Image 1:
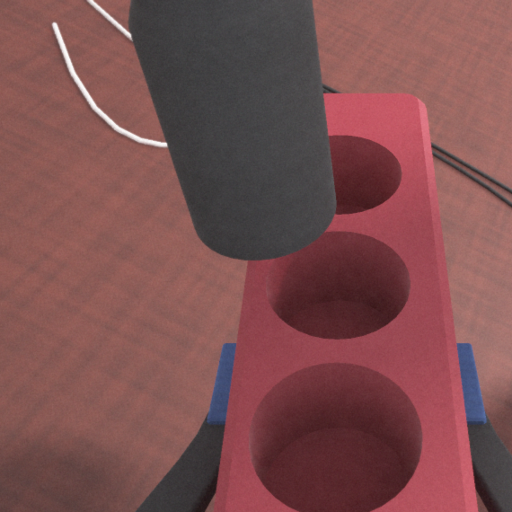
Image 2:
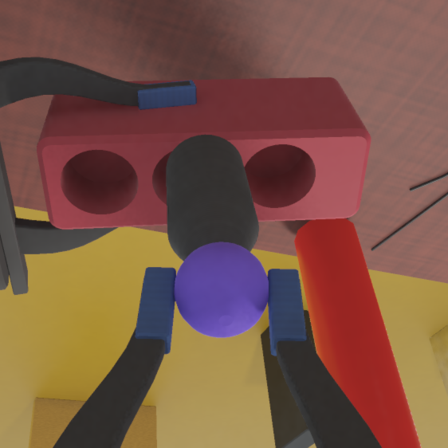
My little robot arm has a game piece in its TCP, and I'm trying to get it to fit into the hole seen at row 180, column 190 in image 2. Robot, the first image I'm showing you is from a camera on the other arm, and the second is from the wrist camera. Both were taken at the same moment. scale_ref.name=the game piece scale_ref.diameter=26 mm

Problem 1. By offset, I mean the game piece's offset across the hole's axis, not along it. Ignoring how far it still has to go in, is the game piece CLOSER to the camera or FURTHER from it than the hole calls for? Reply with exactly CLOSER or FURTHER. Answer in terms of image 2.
CLOSER
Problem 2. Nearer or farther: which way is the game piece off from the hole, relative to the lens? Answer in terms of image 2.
Nearer
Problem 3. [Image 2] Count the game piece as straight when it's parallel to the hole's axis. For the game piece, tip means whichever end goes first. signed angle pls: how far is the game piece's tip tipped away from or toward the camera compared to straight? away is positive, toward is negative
+4°
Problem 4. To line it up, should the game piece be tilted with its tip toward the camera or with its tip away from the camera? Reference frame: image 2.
Tilt it 4° with its tip toward the camera.
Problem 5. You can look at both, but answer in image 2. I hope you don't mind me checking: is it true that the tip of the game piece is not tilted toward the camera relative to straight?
Yes
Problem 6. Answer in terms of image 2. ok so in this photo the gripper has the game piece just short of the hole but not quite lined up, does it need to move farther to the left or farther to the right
farther to the left
